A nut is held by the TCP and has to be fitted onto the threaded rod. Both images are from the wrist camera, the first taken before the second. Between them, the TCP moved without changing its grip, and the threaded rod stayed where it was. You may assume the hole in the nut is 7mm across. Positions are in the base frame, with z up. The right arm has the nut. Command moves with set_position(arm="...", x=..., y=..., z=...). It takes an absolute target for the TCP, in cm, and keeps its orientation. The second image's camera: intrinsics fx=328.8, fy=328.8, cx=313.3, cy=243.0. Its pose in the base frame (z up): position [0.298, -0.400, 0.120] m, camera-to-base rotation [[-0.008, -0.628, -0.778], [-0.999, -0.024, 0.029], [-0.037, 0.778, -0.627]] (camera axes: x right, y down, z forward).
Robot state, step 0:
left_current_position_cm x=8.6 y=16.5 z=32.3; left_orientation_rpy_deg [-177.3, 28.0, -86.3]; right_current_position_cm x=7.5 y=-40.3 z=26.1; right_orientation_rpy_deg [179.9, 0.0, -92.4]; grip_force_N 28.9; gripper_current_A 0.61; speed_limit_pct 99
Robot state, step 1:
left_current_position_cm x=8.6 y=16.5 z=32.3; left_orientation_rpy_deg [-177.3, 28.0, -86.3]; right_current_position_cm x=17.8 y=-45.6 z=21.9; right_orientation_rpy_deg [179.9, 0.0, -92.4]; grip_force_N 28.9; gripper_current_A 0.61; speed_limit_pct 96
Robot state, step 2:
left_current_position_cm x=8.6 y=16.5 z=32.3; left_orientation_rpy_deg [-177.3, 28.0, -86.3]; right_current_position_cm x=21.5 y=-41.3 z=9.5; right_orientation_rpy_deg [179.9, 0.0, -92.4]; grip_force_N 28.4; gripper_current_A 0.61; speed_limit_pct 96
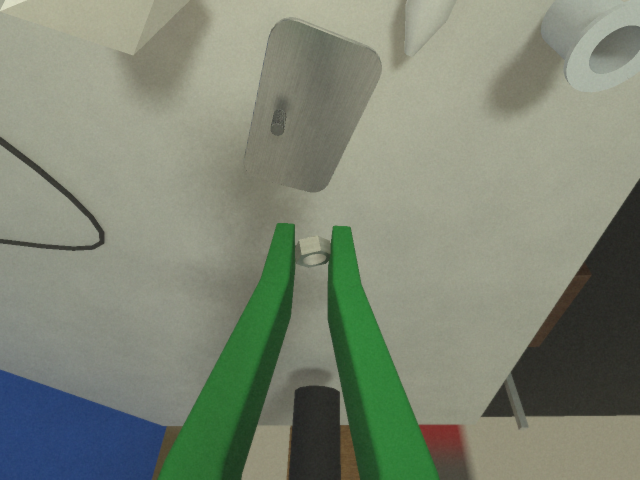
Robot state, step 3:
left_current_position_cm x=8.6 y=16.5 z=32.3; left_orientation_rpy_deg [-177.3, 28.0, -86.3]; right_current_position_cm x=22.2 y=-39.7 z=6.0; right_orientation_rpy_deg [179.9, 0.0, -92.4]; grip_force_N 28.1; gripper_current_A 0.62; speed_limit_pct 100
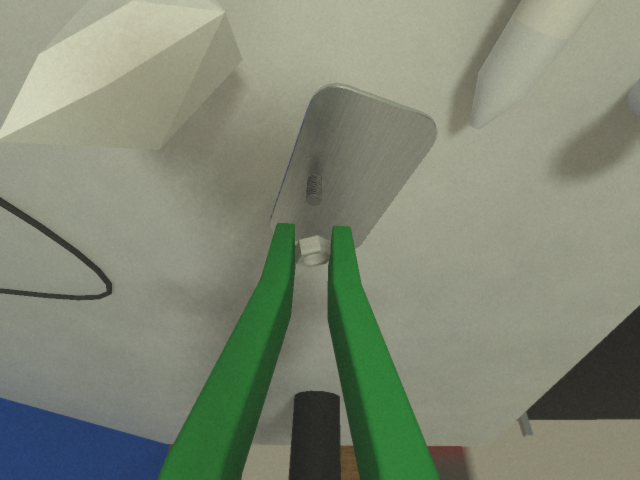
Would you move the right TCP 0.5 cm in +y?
set_position(arm="right", x=22.2, y=-39.2, z=6.0)
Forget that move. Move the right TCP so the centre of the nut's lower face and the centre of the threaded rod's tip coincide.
set_position(arm="right", x=21.3, y=-39.7, z=3.2)
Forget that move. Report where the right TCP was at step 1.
x=17.8 y=-45.6 z=21.9
